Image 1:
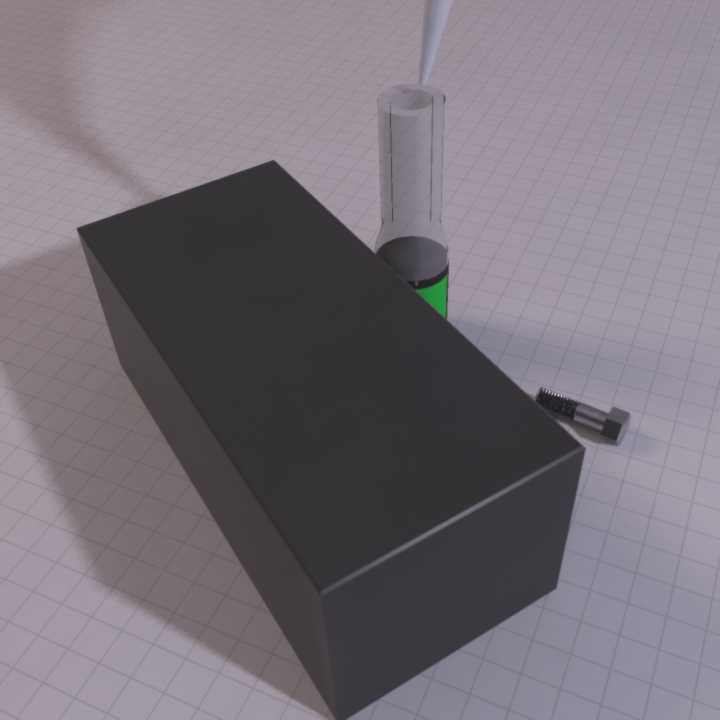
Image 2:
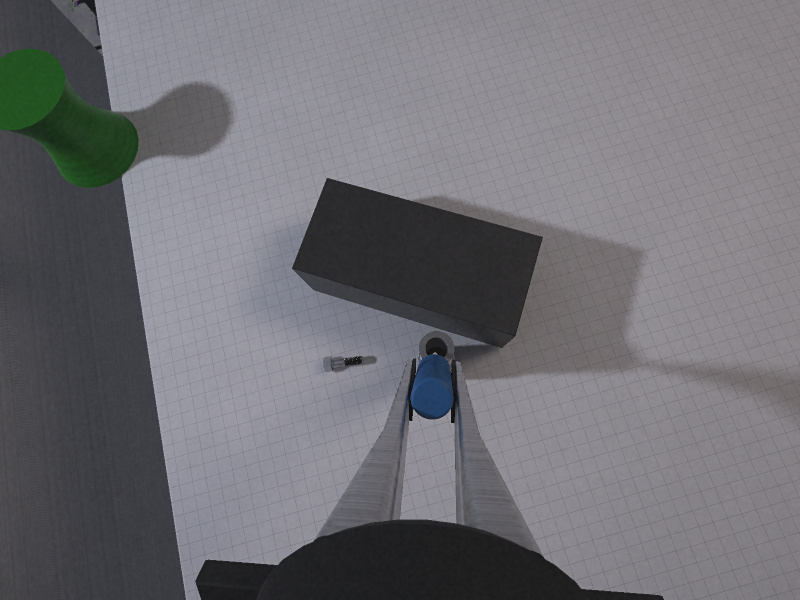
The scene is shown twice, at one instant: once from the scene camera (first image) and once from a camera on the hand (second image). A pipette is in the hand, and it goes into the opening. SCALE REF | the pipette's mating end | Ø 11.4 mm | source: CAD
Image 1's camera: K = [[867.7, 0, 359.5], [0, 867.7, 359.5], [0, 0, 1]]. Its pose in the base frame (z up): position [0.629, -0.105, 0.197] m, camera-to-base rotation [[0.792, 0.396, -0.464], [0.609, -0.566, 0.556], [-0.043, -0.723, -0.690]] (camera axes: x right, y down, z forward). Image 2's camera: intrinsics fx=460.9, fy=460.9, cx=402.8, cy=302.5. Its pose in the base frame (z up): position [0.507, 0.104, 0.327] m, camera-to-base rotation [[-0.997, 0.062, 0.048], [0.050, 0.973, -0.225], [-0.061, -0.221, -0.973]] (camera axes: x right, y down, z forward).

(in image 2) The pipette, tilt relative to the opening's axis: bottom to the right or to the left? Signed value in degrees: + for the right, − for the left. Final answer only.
+1
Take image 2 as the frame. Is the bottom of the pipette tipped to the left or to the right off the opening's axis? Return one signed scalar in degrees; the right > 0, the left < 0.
+1
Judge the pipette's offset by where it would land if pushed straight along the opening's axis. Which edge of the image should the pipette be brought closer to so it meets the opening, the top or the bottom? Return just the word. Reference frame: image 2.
top
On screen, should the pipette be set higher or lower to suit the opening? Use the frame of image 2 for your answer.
higher
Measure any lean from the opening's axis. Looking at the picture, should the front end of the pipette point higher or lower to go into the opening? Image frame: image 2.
lower
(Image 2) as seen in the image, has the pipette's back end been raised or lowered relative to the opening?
it's been lowered.
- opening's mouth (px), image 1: (411, 99)
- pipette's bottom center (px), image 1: (422, 83)
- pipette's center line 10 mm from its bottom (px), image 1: (429, 45)
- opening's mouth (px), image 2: (436, 348)
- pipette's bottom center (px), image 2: (435, 354)
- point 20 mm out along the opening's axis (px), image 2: (437, 343)
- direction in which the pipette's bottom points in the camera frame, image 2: [0.08, -0.06, 0.99]
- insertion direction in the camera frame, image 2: [0.06, 0.22, 0.97]
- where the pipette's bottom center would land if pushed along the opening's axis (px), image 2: (435, 355)
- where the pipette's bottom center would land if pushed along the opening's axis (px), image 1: (422, 95)
